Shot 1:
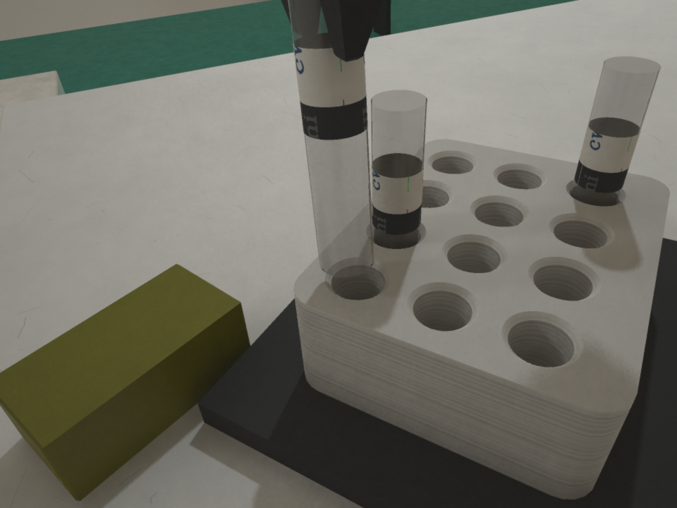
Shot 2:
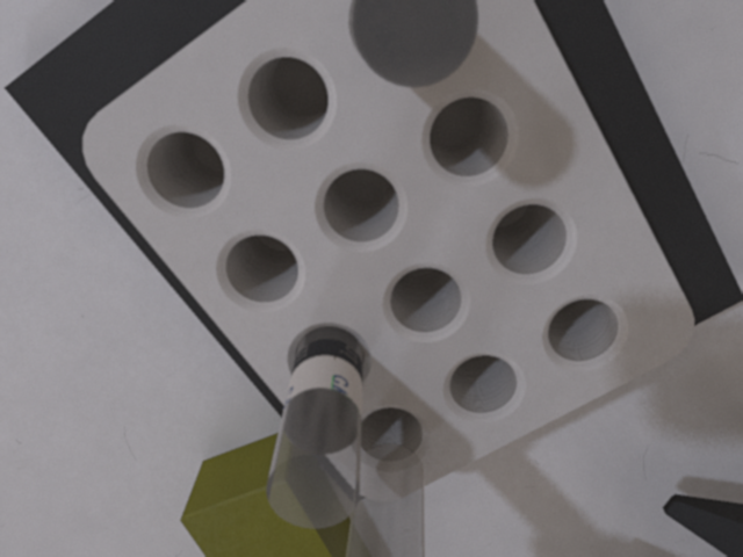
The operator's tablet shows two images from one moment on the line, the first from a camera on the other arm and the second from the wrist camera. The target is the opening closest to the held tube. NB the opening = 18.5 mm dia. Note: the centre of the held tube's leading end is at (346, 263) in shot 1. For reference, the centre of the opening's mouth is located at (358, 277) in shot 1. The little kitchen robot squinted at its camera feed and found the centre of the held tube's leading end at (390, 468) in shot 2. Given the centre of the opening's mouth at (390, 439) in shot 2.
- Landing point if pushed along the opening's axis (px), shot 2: (390, 450)

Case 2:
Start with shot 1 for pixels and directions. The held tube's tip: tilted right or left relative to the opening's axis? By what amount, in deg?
Right, 2°

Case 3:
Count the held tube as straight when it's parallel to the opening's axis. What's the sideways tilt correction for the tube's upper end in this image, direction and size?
Right, 2°
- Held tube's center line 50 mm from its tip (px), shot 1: (334, 113)
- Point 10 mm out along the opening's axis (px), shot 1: (357, 254)
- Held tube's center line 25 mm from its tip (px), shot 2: (386, 537)
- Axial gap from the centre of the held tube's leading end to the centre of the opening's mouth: 0.77 cm

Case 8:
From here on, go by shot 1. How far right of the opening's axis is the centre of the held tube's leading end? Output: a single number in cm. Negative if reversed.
-0.35

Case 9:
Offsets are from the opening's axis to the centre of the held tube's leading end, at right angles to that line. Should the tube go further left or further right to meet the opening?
right
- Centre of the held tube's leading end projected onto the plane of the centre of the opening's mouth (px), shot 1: (347, 281)

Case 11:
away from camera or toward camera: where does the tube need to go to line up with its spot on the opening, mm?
away from camera, 1.7 mm

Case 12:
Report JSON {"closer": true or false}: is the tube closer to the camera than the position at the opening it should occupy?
{"closer": true}

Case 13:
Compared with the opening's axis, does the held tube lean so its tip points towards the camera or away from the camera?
Towards
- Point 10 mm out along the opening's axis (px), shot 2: (391, 462)
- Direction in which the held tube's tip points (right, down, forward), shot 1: [0.08, 0.83, 0.56]
